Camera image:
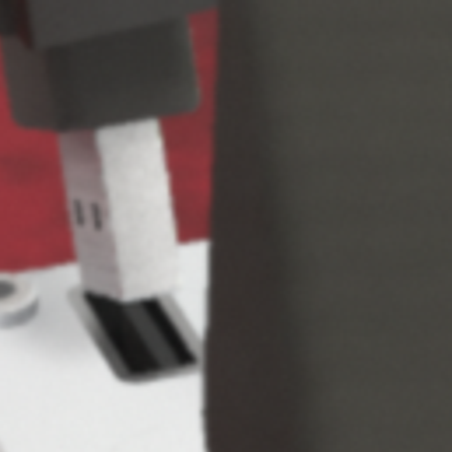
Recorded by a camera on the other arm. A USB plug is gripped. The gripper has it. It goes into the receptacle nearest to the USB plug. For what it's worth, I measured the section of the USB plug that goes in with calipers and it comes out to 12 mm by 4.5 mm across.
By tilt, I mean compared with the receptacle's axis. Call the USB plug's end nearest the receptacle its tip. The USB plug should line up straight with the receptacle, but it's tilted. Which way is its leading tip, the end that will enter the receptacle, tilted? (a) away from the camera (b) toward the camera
b

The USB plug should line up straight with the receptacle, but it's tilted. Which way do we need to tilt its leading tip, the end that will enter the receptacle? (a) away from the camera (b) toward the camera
a

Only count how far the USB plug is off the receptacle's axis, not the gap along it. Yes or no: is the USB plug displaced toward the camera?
Yes

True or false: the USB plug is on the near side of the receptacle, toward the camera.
True

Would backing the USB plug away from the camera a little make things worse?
No

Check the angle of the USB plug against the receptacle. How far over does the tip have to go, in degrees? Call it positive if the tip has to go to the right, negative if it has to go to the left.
-7.0°
